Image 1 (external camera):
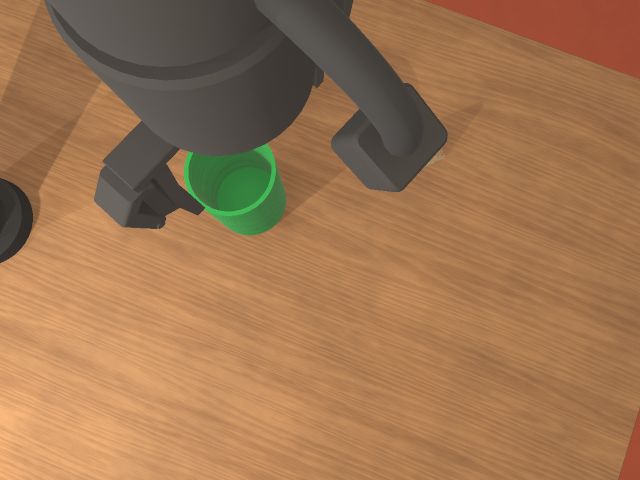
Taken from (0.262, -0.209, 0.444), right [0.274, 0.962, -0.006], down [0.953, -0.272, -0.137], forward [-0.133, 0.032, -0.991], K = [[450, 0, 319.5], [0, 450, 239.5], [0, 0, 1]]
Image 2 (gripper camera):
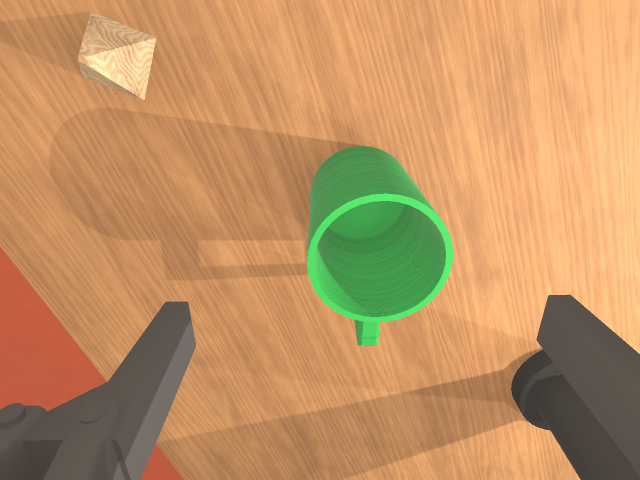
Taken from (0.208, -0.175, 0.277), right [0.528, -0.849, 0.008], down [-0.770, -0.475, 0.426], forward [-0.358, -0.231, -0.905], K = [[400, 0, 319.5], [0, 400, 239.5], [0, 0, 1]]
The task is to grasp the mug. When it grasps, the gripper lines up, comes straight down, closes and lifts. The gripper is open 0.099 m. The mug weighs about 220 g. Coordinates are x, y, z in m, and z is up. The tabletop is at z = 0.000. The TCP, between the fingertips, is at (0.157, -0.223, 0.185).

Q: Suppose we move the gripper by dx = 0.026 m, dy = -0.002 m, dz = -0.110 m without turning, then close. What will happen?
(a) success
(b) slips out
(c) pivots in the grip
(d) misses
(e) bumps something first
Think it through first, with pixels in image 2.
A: Open fingertips: (277, 157) and (472, 154)
Their height above the table: 0.075 m
Way in: clear.
Between the pads: nothing. They close 0.003 m to the side of it.
Answer: d

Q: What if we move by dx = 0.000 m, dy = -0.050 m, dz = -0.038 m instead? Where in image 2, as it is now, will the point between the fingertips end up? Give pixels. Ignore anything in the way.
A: (459, 317)

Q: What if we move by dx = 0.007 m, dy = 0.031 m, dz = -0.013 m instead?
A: (286, 231)

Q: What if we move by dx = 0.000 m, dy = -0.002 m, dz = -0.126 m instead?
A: (345, 188)

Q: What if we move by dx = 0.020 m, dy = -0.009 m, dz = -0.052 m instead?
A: (399, 212)
